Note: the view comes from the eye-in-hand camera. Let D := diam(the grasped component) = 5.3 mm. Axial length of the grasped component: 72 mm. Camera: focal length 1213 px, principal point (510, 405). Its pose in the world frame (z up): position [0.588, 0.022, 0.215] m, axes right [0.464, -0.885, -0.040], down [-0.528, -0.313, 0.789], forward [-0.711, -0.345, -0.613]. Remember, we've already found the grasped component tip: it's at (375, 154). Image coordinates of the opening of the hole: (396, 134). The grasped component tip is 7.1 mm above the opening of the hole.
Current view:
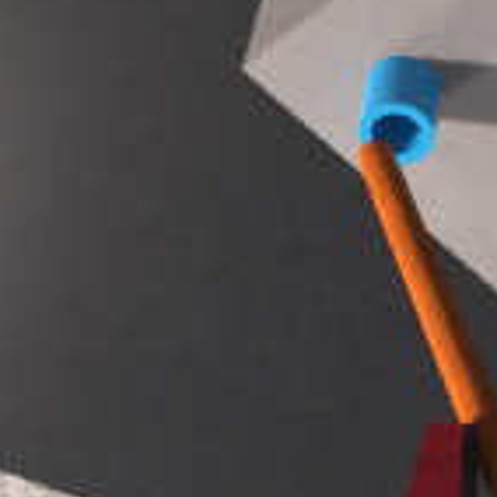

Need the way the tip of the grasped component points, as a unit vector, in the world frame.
[-0.17, 0.31, -0.93]
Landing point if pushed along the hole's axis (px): (380, 122)

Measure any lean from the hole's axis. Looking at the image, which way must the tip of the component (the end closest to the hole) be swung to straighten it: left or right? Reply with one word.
right

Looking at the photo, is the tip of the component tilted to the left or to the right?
To the left.
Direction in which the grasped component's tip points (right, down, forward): [-0.32, -0.75, 0.58]

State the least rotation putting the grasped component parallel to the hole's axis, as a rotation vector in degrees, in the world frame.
[-18, -10, 0]
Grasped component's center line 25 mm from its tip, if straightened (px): (354, 277)
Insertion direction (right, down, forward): [0.04, -0.79, 0.61]

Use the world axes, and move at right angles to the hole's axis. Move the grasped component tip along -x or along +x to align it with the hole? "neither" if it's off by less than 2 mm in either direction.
neither

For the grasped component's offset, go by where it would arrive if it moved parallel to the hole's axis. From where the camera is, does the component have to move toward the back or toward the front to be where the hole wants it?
back

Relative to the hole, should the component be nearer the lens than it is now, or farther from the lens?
Farther

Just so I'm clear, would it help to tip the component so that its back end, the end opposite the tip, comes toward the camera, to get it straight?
No

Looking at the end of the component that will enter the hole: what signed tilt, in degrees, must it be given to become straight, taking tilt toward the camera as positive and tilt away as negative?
4.6°
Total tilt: 21.0°
